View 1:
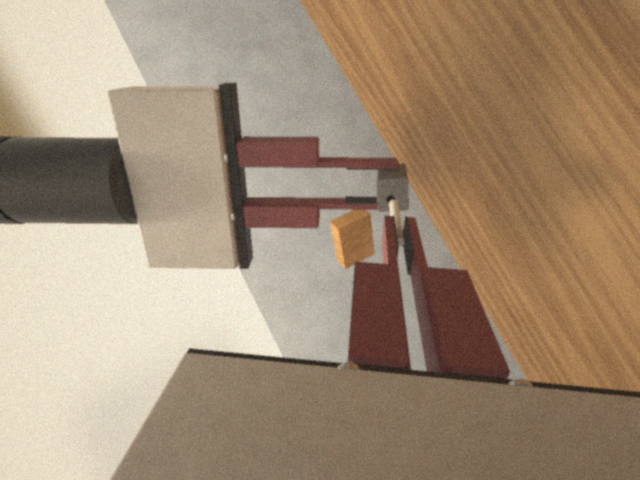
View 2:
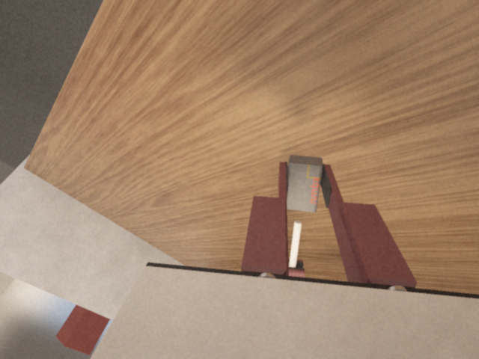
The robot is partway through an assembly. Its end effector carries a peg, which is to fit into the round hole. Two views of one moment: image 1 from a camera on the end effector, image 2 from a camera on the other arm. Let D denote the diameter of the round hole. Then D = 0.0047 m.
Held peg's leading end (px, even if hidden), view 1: (393, 203)
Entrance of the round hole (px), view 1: (390, 199)
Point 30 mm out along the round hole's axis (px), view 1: (391, 222)
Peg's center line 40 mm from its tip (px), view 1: (398, 239)
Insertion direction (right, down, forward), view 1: [0.14, -0.45, 0.88]
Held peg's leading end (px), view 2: (298, 221)
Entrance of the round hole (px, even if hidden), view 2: (296, 205)
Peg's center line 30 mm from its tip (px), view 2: (292, 262)
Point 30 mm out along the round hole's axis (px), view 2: (291, 248)
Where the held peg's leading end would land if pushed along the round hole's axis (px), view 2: (300, 204)
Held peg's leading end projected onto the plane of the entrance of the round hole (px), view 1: (393, 195)
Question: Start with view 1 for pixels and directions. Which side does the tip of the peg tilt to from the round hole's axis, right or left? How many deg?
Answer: Left, 2°
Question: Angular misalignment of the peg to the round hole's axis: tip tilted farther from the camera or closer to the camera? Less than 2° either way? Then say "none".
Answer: none
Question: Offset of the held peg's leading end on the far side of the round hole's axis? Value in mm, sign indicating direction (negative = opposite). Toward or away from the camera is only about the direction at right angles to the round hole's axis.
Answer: -2.0
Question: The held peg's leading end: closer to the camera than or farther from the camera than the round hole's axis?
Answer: Closer
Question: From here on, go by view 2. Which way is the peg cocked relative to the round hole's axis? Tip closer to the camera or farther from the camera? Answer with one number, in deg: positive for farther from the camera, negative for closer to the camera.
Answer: -2
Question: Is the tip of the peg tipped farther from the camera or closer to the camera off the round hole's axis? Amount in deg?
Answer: Closer, 2°
